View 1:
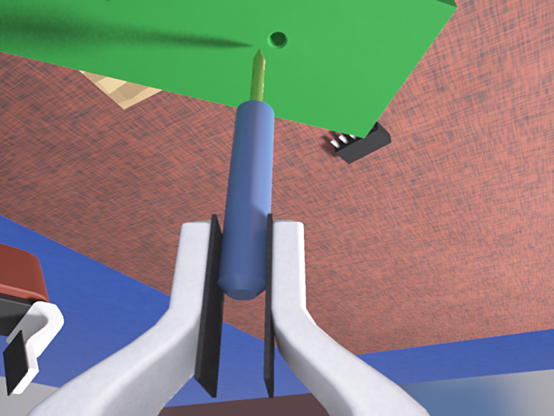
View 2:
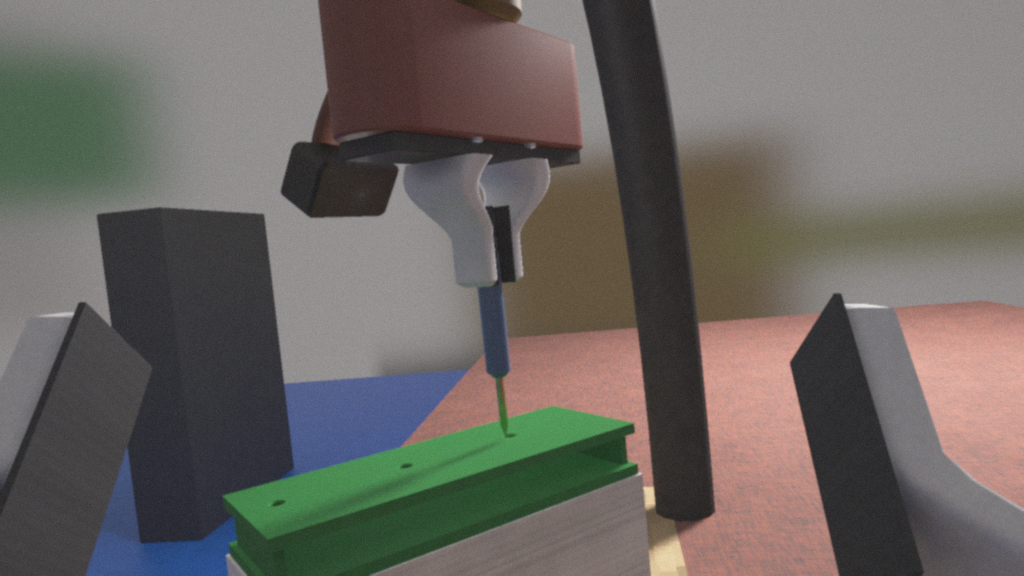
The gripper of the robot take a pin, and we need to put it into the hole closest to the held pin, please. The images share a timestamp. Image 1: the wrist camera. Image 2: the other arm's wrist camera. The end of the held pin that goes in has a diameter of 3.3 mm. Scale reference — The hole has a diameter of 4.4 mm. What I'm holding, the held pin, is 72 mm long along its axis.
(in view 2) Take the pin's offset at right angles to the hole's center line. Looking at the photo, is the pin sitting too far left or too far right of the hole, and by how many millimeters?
Too far left, 1.5 mm
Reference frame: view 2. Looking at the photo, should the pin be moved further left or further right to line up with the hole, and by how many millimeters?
Further right, 1.5 mm
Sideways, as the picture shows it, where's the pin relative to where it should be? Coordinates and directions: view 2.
Too far left
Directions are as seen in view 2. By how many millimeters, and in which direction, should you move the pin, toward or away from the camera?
5.1 mm away from the camera
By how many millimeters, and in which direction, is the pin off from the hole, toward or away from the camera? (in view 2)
5.1 mm toward the camera
